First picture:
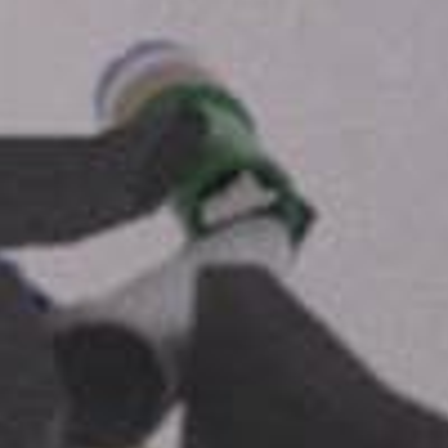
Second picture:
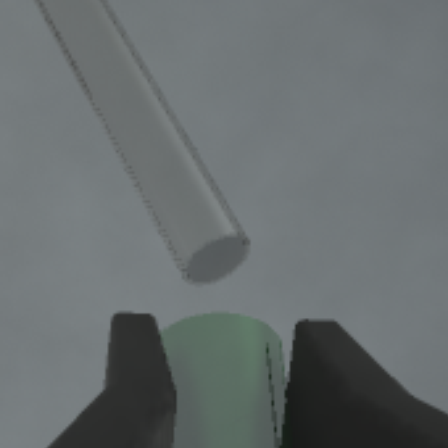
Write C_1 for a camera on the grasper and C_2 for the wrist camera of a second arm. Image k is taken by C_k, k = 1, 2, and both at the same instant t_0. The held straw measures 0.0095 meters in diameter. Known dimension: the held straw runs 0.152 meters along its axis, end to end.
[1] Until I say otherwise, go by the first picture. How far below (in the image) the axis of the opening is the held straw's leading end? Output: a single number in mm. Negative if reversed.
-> 2

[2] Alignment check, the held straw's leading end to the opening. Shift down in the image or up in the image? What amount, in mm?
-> up, 2 mm

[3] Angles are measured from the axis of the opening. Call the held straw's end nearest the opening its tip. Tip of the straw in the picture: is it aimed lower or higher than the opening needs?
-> lower

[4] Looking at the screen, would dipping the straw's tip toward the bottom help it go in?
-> No

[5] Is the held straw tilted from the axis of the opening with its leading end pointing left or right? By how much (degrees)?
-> right, 17°

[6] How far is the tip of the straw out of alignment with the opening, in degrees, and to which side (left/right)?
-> 17 degrees, right
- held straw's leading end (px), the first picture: (254, 251)
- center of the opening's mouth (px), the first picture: (239, 210)
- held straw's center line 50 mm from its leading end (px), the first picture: (225, 276)
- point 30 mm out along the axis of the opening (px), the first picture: (289, 275)
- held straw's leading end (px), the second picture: (216, 260)
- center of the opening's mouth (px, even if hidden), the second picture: (214, 353)
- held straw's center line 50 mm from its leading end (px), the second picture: (77, 13)
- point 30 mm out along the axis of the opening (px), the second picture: (202, 175)
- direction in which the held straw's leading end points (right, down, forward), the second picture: [0.33, 0.80, -0.50]
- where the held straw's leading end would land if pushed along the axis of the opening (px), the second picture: (222, 345)
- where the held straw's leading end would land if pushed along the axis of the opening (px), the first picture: (233, 223)
